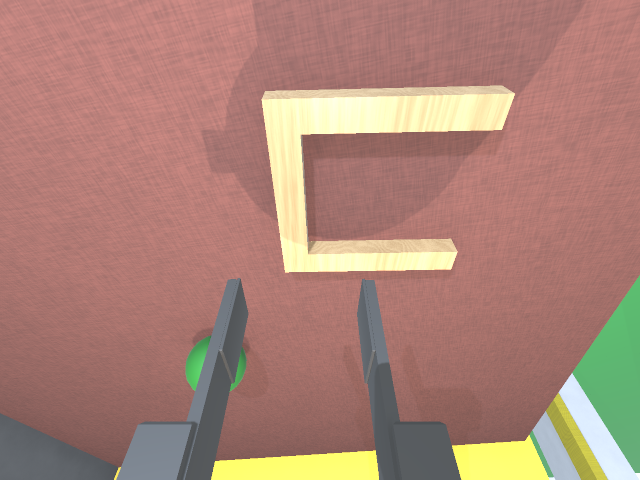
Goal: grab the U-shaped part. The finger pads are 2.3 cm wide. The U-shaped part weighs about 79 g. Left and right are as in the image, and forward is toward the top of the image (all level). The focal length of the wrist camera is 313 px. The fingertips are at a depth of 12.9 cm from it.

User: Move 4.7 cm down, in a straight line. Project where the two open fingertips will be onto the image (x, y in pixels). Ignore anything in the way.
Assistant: (260, 225) and (350, 225)

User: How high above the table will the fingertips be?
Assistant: 7.3 cm

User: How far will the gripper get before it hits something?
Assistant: All the way

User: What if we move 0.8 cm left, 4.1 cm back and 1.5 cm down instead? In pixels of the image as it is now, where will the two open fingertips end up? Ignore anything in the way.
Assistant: (245, 323) and (334, 324)

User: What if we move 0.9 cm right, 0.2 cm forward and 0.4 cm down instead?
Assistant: (267, 284) and (380, 284)

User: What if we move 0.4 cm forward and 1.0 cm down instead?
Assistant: (247, 271) and (357, 272)
